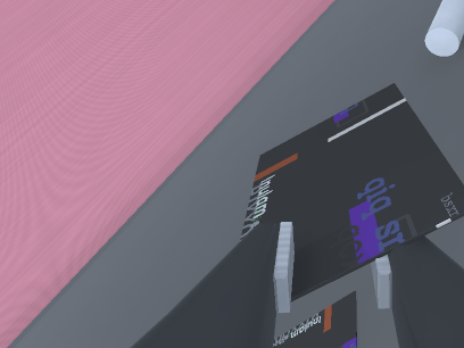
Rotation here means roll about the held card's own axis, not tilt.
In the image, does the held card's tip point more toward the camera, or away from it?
Away
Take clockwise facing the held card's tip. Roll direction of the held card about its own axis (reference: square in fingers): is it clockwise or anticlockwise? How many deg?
Clockwise, 27 degrees
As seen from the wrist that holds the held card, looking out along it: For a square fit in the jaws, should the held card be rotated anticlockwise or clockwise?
Clockwise
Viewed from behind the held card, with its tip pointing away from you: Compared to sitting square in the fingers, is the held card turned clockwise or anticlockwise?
Anticlockwise
